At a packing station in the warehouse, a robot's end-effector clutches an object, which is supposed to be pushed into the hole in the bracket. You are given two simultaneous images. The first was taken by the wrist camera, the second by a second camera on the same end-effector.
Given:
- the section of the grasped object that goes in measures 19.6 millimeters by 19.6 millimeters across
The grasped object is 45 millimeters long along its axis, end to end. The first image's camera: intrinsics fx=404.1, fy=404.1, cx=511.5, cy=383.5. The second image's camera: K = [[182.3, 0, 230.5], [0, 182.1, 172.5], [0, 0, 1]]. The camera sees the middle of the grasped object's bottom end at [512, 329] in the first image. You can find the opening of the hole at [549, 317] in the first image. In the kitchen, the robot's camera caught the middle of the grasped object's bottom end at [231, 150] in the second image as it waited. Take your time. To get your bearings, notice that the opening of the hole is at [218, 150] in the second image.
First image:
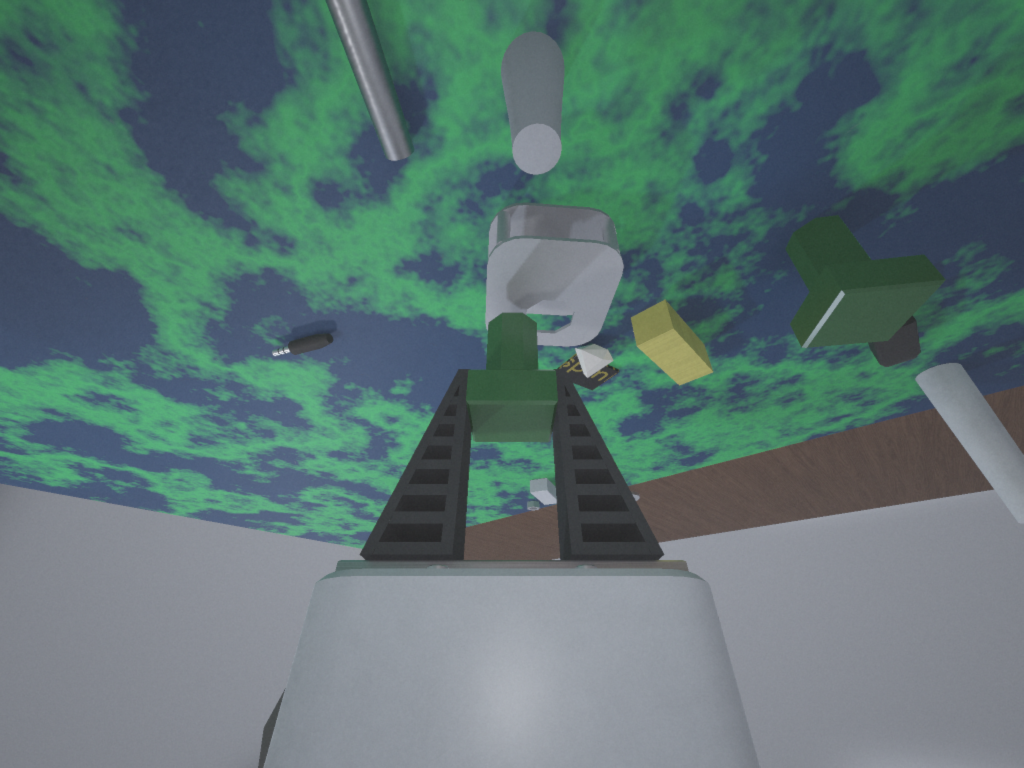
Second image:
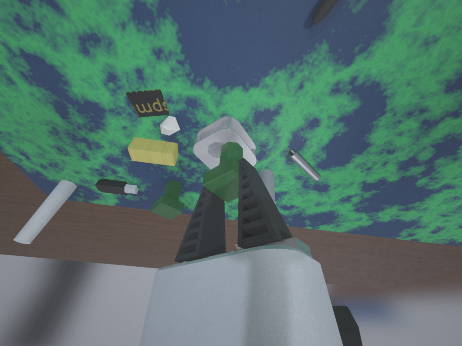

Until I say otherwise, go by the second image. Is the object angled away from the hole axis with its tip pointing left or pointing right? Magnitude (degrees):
0 degrees

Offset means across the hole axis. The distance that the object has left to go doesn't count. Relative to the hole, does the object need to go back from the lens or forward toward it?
Back from the lens, 9 mm.

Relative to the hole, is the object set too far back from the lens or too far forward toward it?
Too far forward toward the lens, 9 mm.
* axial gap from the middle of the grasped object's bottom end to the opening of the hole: 9 mm
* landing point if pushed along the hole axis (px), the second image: [232, 144]
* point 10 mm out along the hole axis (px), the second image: [217, 157]
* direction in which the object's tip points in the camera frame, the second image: [0.04, -0.74, 0.67]
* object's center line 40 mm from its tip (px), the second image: [229, 184]
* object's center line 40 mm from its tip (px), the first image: [511, 413]
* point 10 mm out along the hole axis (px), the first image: [550, 335]
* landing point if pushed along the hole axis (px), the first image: [512, 313]
